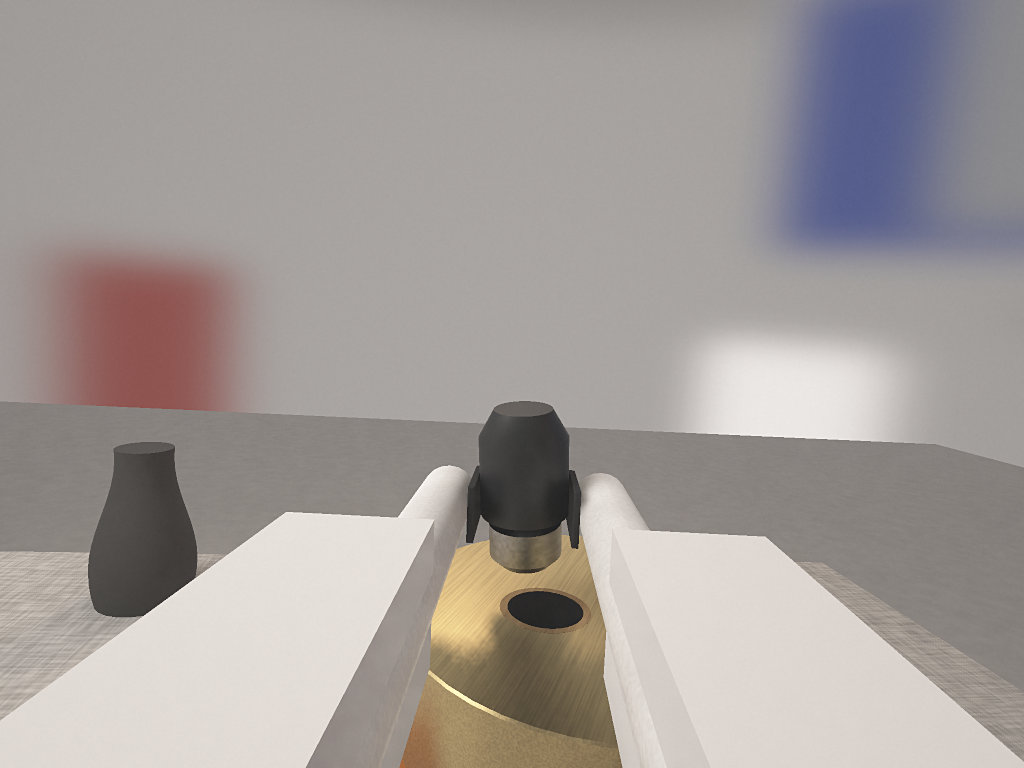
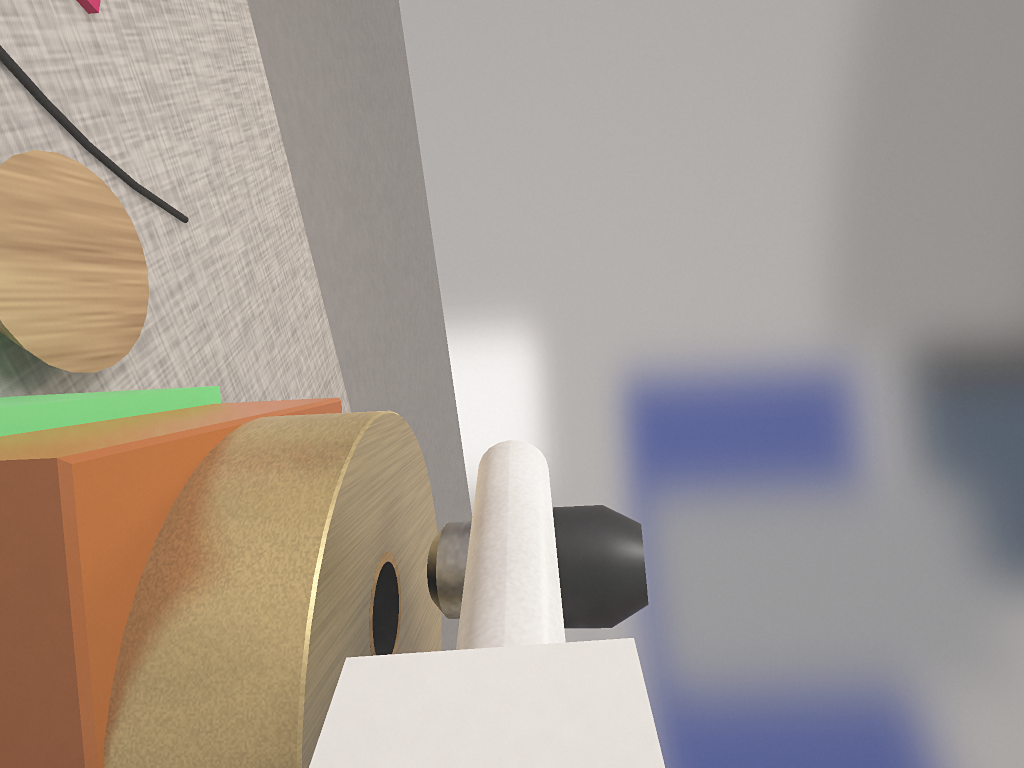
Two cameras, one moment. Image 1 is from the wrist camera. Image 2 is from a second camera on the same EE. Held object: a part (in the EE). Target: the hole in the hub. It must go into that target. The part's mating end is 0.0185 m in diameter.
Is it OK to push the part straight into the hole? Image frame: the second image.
No. Swing the part's rear end 8° farther from the camera, pivoting on its tip. Move the part 7.7 mm down in the image. Then push it straight in.
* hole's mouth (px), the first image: x=545, y=608
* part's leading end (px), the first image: x=525, y=560
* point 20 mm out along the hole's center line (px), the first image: x=551, y=532
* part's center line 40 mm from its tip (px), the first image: x=523, y=411
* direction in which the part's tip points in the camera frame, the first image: [0.02, 0.98, 0.22]
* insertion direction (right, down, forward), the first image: [-0.07, 0.99, 0.11]
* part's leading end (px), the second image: x=437, y=569
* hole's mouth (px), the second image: x=386, y=612
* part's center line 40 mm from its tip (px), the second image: x=640, y=563
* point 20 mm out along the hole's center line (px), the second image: x=487, y=609
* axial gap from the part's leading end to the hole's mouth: 10.2 mm
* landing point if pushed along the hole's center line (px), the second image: x=388, y=571
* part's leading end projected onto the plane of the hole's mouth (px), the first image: x=522, y=597
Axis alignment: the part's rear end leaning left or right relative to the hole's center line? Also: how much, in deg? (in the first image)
left, 5°
